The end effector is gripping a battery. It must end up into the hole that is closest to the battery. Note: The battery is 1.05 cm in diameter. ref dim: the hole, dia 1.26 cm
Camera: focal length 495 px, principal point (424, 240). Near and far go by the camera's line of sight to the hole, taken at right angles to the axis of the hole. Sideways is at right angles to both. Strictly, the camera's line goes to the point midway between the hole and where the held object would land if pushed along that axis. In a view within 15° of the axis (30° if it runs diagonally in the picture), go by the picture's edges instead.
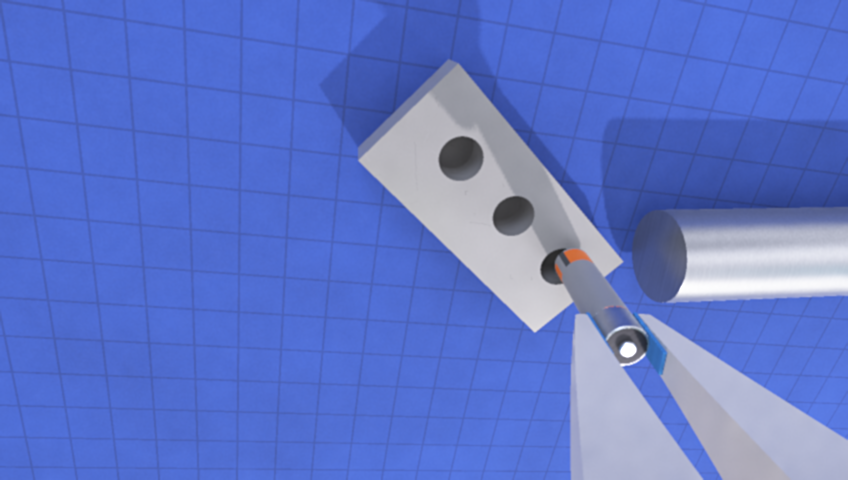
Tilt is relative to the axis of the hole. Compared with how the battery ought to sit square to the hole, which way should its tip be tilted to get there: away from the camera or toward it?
Toward it
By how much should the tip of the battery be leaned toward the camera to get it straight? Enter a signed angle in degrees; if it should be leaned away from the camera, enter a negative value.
6°
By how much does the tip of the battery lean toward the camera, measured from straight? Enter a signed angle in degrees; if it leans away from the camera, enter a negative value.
-6°
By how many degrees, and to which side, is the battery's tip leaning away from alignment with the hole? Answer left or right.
4 degrees, right
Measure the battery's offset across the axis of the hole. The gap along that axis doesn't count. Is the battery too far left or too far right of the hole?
right
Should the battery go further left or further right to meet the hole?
left
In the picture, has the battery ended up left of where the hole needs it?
No
